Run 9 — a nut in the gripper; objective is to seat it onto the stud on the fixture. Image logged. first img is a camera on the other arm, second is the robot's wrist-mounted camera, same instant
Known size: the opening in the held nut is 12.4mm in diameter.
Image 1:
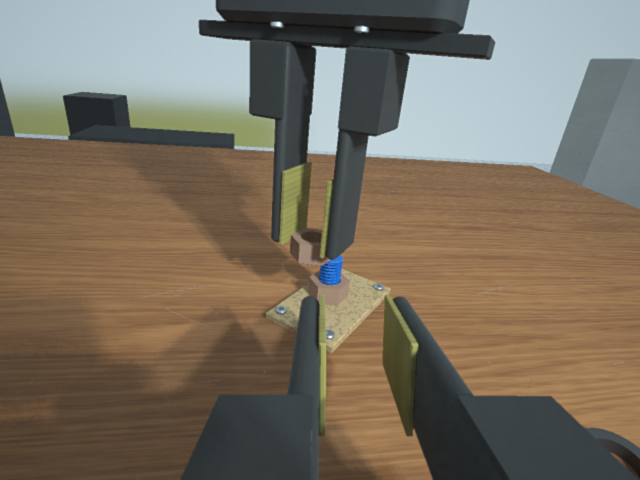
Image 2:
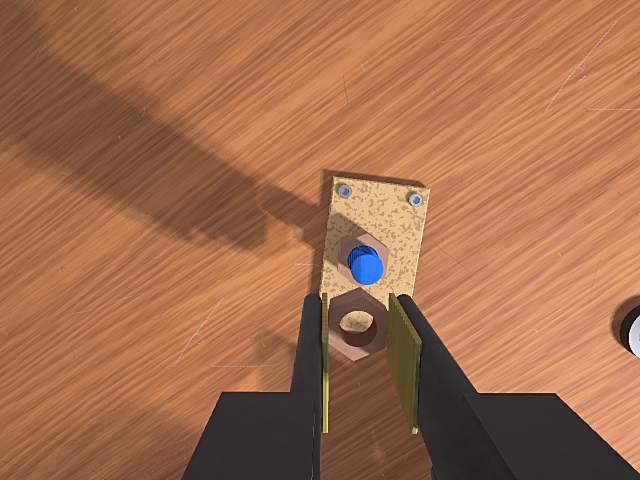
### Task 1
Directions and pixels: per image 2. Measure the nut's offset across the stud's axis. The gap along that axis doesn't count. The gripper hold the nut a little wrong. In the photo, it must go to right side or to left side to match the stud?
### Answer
Right side

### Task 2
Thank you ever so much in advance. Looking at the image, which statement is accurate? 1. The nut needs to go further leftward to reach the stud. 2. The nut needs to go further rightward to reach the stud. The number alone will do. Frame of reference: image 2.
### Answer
2

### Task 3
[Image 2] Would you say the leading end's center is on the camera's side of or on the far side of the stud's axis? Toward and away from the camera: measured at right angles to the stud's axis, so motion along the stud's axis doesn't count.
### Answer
far side

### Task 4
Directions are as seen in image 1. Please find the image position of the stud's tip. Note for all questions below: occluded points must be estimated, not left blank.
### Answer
[332, 256]

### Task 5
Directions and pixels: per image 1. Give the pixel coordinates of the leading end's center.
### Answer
[311, 255]

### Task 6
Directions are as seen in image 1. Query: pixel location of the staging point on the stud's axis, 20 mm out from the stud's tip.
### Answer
[336, 222]

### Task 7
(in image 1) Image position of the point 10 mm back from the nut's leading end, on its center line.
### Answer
[313, 237]

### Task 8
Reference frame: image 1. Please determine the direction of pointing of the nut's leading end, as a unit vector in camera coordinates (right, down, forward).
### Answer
[-0.09, 0.90, 0.43]

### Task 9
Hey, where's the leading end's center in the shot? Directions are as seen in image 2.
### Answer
[355, 316]

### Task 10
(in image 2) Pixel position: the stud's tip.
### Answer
[367, 269]

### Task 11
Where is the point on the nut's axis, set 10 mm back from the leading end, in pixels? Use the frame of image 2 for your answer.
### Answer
[357, 328]

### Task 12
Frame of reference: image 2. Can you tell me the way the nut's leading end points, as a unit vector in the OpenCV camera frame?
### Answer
[0.00, -0.17, 0.98]

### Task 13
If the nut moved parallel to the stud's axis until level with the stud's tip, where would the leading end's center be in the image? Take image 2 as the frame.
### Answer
[353, 310]

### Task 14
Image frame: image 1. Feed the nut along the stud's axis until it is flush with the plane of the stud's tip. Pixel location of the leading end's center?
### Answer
[310, 266]
